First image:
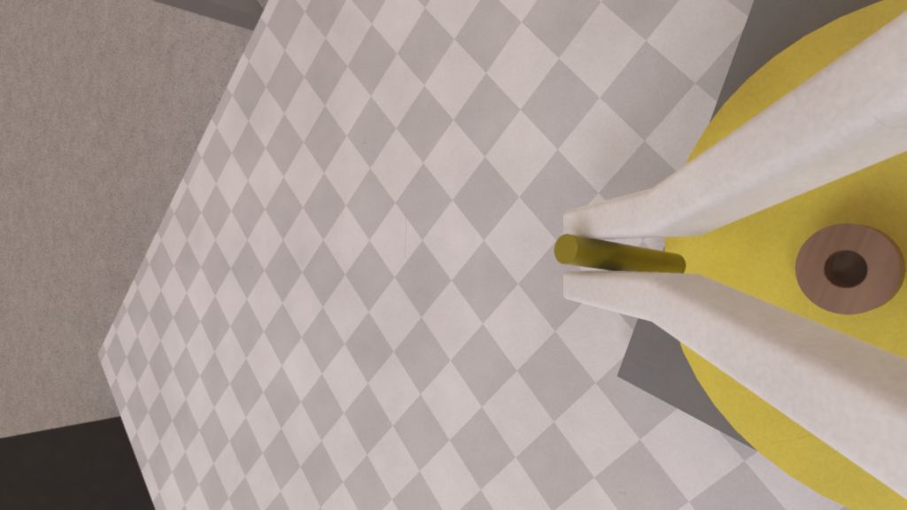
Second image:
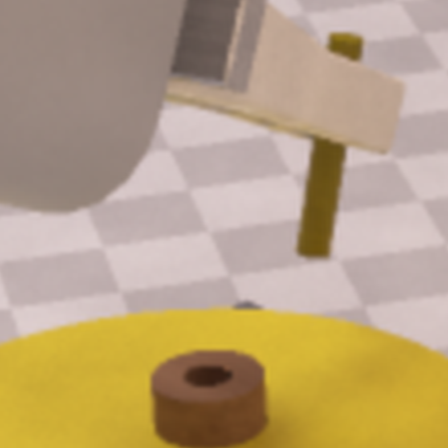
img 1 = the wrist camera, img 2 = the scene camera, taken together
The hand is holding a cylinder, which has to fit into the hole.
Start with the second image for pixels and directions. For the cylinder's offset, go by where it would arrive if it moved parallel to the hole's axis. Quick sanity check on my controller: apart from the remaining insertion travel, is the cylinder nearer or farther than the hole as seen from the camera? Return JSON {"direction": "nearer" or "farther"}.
{"direction": "farther"}
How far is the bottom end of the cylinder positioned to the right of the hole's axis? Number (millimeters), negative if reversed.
18.0
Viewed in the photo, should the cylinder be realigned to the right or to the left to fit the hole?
Left
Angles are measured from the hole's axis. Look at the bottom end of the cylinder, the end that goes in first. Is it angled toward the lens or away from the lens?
toward
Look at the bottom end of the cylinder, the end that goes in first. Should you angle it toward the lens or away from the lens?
away
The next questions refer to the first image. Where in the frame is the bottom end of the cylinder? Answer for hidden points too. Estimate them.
(674, 266)
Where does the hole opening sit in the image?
(845, 268)
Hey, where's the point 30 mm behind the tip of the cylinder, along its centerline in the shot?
(586, 252)
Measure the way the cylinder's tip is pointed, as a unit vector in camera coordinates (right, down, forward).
[0.78, 0.10, 0.62]
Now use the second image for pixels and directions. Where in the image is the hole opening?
(207, 375)
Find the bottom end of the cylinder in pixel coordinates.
(312, 253)
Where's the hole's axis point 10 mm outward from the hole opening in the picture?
(203, 318)
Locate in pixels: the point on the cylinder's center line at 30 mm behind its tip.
(340, 74)
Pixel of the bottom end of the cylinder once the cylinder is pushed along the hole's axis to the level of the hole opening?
(314, 295)
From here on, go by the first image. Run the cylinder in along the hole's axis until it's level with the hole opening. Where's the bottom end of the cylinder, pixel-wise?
(686, 265)
